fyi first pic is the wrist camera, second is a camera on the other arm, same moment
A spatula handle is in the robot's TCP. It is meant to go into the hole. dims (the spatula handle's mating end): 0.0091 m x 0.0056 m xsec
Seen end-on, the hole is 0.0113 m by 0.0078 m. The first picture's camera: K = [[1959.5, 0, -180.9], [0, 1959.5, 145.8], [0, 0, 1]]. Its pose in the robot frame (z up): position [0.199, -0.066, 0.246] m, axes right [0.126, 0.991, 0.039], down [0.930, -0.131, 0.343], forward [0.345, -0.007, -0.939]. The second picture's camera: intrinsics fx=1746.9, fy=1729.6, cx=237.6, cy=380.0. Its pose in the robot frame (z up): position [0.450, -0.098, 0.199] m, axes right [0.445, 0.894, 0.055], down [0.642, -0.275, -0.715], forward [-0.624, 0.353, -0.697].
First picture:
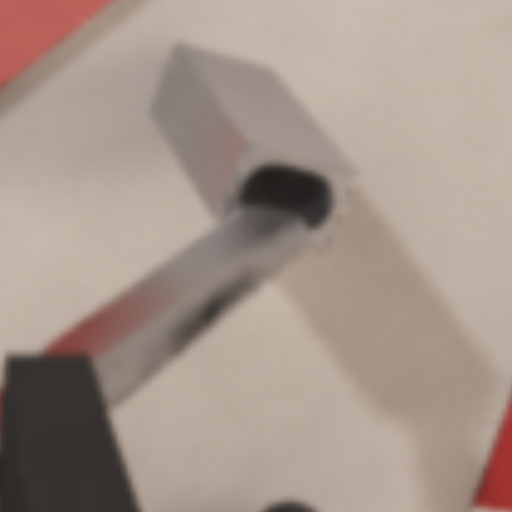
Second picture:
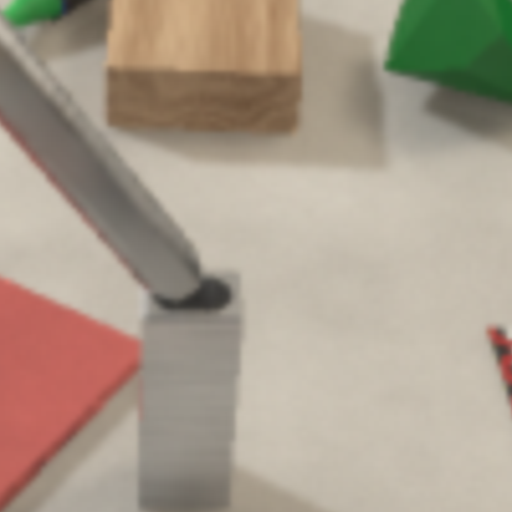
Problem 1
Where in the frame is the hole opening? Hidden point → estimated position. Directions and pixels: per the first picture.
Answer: (287, 198)

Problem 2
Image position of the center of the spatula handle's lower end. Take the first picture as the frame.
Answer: (279, 224)

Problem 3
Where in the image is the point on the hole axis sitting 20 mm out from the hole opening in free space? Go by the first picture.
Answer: (337, 268)

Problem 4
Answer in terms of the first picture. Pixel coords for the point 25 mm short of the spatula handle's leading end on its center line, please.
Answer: (206, 280)

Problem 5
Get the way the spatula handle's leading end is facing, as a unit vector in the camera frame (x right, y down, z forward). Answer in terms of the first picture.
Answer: [0.50, -0.20, 0.84]

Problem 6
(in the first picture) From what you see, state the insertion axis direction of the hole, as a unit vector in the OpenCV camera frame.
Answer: [-0.04, -0.34, 0.94]

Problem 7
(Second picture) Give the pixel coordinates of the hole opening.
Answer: (192, 294)

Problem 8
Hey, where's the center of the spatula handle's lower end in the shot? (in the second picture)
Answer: (186, 287)

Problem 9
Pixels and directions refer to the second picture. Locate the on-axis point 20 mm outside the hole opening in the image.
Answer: (197, 180)

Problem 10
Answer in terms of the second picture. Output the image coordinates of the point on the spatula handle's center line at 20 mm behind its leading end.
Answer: (106, 193)

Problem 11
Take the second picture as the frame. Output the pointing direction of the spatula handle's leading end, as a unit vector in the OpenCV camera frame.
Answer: [0.49, 0.57, 0.66]

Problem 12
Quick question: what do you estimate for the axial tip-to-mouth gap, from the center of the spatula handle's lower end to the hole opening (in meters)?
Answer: 0.0033

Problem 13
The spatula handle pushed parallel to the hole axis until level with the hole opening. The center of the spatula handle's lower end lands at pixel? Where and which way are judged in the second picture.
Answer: (185, 304)

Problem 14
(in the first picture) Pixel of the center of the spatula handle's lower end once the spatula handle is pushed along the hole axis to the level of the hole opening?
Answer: (272, 214)

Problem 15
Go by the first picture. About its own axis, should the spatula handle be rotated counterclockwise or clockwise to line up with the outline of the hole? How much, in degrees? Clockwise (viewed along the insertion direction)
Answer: 14 deg clockwise

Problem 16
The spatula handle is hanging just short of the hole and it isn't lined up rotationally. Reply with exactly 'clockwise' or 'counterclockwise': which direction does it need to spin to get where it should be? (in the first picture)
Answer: clockwise

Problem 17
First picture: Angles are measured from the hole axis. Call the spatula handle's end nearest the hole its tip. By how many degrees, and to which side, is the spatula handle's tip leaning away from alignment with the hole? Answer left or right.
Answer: 32 degrees, right

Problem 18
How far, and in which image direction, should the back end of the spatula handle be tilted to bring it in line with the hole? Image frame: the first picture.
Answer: 32° to the right

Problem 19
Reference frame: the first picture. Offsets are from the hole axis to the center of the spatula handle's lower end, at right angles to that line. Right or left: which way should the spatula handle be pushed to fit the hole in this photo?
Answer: It should be pushed to the right.

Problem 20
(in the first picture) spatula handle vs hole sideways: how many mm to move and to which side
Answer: 1.6 mm, right

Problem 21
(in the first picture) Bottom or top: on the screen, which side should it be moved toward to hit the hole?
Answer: top

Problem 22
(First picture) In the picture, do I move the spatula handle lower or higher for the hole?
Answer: Move it higher in the picture.

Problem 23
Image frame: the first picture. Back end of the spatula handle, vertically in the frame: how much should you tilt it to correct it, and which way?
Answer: 6°, down

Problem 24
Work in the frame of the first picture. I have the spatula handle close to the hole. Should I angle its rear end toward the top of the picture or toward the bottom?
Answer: Bottom

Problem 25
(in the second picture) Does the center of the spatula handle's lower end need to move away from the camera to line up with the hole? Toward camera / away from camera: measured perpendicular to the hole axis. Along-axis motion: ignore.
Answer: Yes

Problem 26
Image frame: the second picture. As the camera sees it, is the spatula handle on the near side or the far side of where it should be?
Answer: the near side
